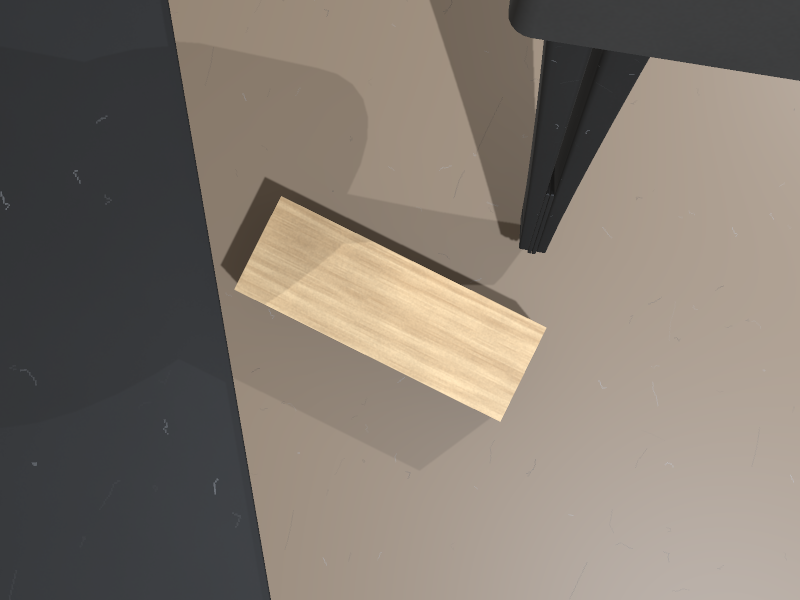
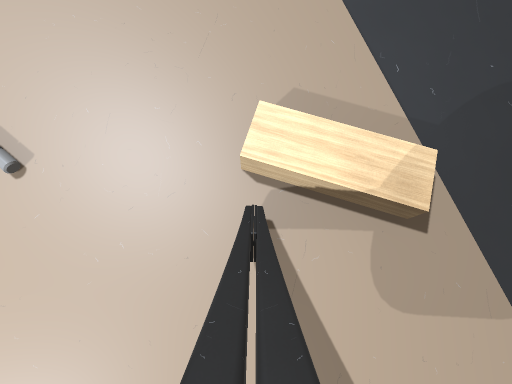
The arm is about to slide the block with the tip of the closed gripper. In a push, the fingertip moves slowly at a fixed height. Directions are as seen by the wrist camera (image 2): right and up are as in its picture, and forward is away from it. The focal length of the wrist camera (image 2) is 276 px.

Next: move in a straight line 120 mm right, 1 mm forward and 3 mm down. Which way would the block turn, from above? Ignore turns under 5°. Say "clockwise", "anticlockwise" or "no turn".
no turn

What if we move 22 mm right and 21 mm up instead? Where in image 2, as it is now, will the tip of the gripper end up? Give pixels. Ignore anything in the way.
[294, 180]
